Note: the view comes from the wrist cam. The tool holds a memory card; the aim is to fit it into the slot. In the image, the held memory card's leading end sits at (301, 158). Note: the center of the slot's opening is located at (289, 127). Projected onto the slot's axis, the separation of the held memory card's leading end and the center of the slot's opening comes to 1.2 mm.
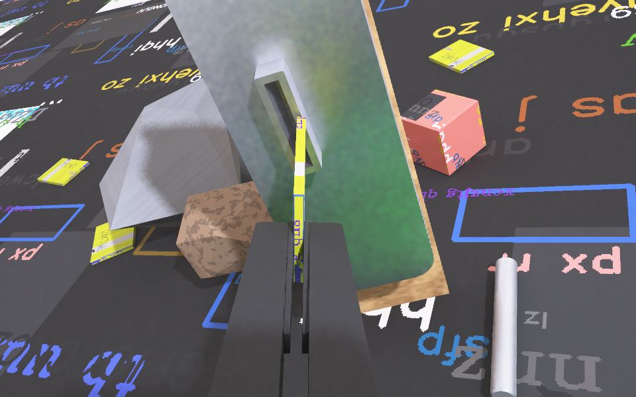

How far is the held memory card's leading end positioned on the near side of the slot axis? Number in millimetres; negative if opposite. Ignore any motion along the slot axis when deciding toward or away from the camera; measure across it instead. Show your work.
Leading end at (301, 158), slot at (289, 127)
Gap along the axis ≈ 1.2 mm
Pushed straight in, it lands at (301, 155)
Its miss has a component of 28.2 px to the far side
Scale that way ≈ 3.41 px/mm
Offset = 28.2 / 3.41 = 8.3 mm
Final answer: -8.3
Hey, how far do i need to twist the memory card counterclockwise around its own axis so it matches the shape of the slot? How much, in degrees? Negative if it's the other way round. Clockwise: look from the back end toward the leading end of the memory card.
20
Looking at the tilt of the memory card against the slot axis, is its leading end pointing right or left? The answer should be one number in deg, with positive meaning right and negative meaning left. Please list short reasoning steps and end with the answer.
Leading end at (301, 158)
30 mm back along its center line: (298, 235)
If it were straight, that would be at (299, 237)
The difference has a component of 0.8 px left
At about 4.73 px/mm, that's 0.8 / 4.73 = 0.2 mm
Its back end leans asin(0.2 / 30) = 0° that way
Final answer: 0
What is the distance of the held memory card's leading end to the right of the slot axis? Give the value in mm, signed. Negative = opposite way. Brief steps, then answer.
Leading end at (301, 158), slot at (289, 127)
Gap along the axis ≈ 1.2 mm
Pushed straight in, it lands at (301, 155)
Its miss has a component of 12.2 px right
Scale that way ≈ 4.01 px/mm
Offset = 12.2 / 4.01 = 3.0 mm
Final answer: 3.0
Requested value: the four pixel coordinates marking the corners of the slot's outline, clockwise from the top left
(263, 84), (278, 79), (313, 166), (300, 169)
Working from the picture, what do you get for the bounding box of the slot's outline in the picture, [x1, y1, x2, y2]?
[263, 79, 313, 169]
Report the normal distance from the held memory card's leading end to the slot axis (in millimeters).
8.8
